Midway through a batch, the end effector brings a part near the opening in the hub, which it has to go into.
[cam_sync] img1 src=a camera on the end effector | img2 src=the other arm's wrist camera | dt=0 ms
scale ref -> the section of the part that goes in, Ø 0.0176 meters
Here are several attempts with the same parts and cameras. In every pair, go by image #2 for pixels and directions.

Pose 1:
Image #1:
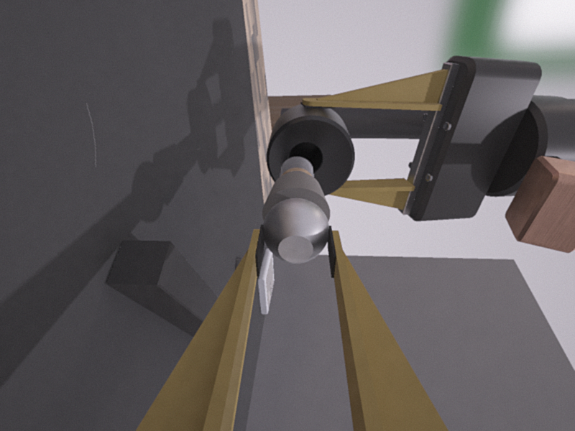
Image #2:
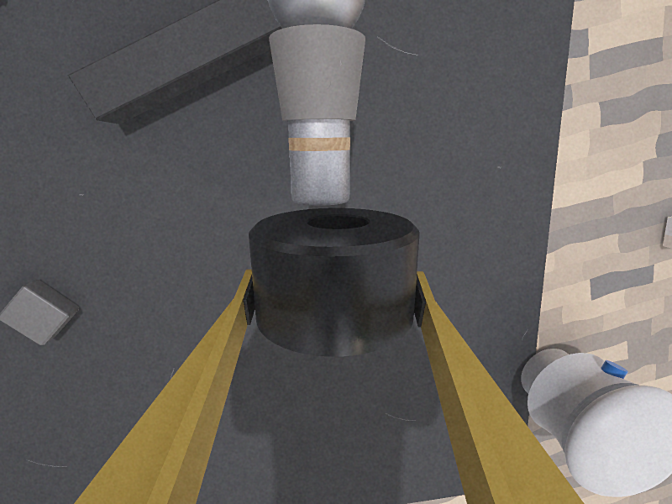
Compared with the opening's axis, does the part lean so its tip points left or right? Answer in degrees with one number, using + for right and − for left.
0
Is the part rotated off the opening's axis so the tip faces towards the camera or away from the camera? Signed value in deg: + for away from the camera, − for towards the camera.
0
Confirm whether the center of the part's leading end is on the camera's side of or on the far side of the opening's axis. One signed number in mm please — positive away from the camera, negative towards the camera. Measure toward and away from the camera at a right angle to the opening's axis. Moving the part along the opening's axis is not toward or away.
4.3
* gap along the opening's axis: 5.4 mm

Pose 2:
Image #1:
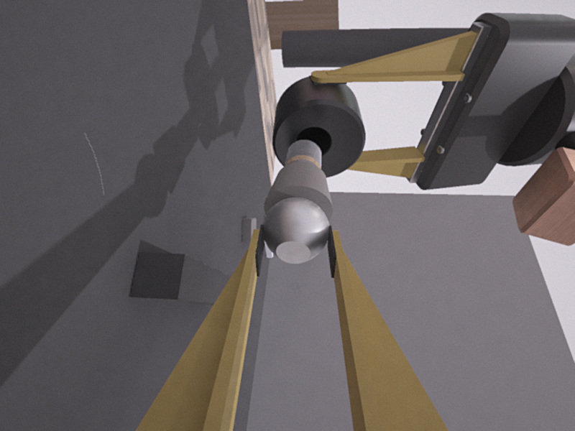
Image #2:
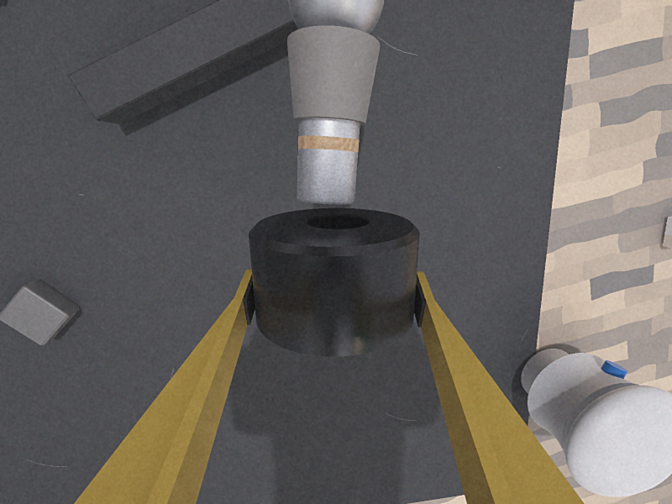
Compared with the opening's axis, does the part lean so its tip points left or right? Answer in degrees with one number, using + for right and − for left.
-4
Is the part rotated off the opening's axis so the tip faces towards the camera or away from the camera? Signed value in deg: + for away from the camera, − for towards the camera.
-4
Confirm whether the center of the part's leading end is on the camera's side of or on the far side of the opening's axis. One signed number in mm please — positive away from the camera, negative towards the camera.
4.5
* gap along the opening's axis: 5.2 mm

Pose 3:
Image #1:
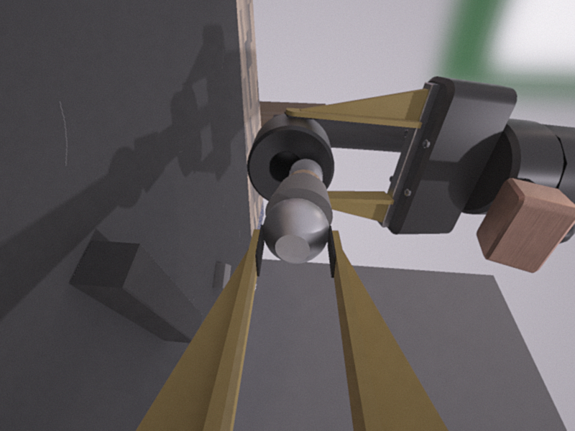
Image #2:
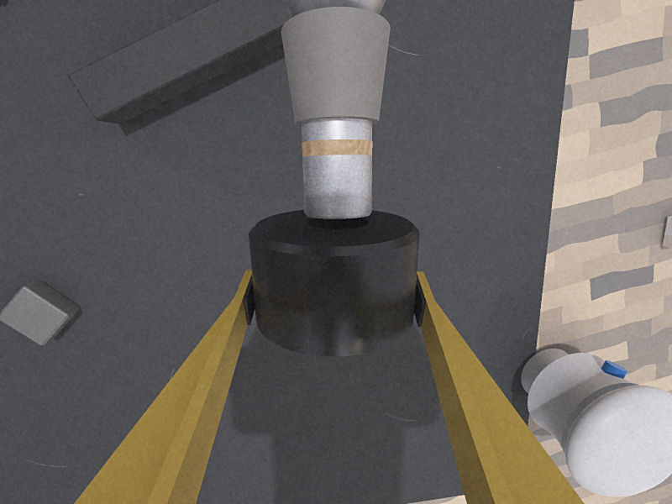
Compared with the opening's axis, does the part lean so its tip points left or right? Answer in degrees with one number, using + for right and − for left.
1
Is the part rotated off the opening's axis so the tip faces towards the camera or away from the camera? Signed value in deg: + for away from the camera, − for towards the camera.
-5
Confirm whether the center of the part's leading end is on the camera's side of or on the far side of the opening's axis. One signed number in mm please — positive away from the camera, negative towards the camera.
-11.2
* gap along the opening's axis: 4.4 mm
